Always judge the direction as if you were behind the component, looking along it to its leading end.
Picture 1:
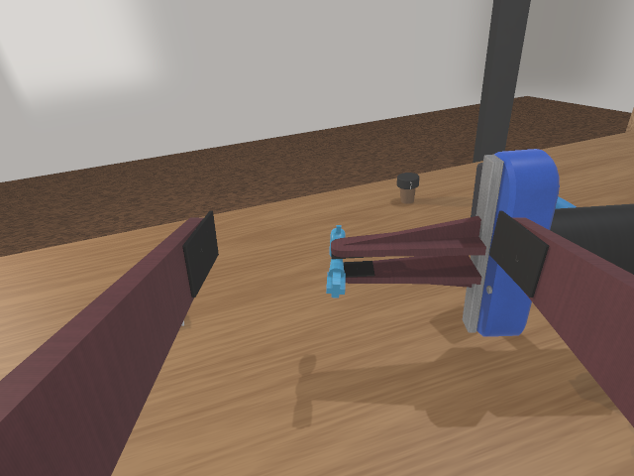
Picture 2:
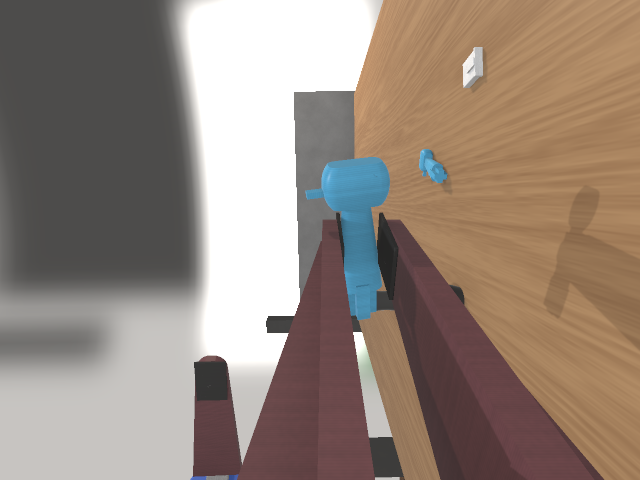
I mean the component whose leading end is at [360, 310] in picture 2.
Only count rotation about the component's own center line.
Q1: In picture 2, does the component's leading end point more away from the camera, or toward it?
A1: Away
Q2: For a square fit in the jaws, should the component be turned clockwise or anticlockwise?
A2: Clockwise
